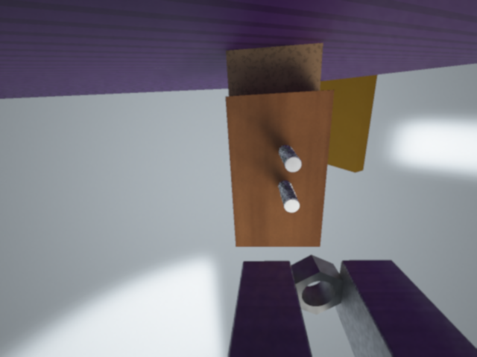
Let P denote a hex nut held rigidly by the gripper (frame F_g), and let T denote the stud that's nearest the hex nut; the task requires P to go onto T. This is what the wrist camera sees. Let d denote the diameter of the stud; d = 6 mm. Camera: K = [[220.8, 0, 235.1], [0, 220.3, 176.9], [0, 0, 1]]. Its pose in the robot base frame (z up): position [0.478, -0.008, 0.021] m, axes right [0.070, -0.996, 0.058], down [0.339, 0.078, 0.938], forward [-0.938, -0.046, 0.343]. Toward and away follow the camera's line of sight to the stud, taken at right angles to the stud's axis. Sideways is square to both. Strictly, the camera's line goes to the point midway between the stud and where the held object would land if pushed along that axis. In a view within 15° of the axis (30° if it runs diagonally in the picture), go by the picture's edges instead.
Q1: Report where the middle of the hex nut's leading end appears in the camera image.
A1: [309, 274]
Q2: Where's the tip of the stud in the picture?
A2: [291, 206]
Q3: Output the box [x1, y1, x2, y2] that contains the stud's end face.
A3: [284, 199, 299, 212]
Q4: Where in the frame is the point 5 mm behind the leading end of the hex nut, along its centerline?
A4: [318, 293]
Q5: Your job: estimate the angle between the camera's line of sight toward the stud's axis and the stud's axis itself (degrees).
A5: 29
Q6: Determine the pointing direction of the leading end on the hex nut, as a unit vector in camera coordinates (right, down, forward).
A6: [-0.02, -0.34, 0.94]
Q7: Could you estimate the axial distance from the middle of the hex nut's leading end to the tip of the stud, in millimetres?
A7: 37.2
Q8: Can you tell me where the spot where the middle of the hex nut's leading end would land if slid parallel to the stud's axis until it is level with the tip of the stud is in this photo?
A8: [285, 199]
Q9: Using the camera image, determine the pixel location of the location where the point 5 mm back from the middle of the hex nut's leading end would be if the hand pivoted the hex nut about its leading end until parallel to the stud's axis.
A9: [315, 293]
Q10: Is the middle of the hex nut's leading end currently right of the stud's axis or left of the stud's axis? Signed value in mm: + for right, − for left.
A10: -1.4
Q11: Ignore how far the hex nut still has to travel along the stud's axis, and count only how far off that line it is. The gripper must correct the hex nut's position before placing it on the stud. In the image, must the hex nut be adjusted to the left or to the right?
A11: To the right
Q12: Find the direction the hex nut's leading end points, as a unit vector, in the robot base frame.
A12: [-1.00, -0.05, 0.00]
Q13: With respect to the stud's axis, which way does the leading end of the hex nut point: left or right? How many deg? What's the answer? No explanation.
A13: 5° left
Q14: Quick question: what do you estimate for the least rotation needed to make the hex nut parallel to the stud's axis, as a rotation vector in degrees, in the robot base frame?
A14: [0, 0, 6]
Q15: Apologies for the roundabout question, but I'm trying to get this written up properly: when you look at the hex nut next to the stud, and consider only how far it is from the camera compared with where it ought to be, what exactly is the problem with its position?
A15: It's too close to the camera
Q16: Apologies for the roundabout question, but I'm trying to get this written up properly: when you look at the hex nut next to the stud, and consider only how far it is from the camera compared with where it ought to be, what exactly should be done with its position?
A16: Move it farther from the camera
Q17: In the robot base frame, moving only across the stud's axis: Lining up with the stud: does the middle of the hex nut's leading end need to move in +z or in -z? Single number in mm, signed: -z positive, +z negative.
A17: -2.9
